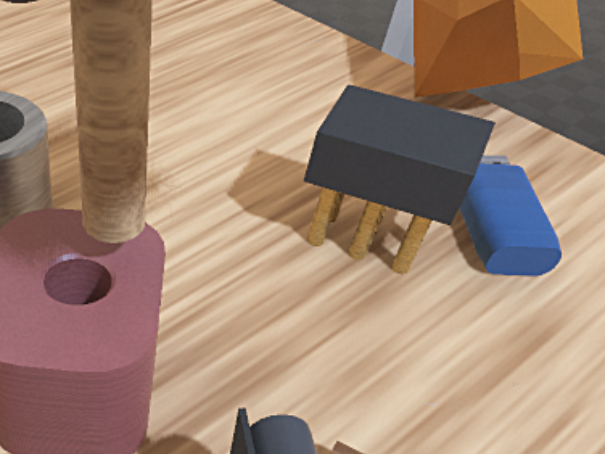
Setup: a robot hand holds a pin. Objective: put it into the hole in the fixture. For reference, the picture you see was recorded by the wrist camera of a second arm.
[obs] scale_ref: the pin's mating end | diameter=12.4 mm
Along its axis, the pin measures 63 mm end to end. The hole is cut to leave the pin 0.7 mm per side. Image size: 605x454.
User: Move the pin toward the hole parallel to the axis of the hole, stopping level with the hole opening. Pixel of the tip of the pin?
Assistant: (113, 253)
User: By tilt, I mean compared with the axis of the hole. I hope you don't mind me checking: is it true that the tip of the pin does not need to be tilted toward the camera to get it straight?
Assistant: No
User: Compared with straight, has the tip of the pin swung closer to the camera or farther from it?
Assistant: farther
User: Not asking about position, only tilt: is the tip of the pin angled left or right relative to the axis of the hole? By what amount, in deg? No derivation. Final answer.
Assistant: Right, 2 degrees
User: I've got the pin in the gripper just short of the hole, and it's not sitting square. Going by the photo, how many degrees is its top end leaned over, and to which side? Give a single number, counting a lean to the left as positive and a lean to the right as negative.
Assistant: 2°
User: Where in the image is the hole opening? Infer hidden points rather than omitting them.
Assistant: (77, 278)
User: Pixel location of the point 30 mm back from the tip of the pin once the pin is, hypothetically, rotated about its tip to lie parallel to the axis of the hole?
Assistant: (117, 69)
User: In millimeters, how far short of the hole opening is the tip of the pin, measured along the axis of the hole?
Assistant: 7.8 mm
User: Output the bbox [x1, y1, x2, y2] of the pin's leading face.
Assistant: [83, 201, 145, 242]
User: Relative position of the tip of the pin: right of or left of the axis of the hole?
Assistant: Right
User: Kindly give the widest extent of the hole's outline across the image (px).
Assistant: 69 px
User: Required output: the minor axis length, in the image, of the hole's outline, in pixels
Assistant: 46 px
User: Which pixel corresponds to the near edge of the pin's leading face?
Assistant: (114, 242)
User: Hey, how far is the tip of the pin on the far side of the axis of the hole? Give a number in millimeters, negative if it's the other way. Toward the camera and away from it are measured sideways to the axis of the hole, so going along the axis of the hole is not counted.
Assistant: 7.7
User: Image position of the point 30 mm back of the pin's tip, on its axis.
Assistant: (112, 72)
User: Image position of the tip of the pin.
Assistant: (114, 221)
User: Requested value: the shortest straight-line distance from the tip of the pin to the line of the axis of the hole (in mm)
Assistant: 10.7 mm
